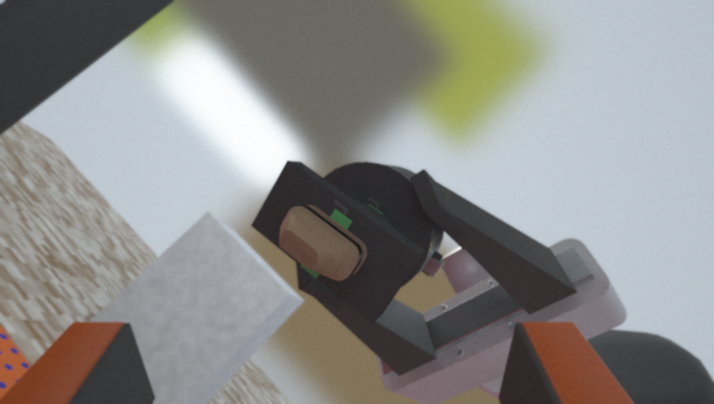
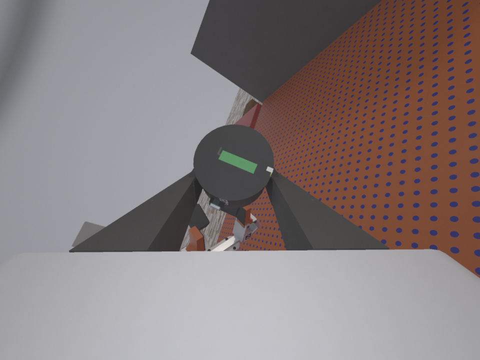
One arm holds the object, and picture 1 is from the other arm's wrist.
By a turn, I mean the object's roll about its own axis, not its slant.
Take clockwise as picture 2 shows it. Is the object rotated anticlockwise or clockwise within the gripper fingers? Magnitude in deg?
clockwise, 24 deg

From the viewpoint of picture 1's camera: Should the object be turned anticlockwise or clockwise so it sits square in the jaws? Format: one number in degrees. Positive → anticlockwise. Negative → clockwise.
-24

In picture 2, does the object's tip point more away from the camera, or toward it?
away

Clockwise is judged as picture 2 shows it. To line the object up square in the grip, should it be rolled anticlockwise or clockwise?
anticlockwise

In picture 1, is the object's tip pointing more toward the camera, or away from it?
toward
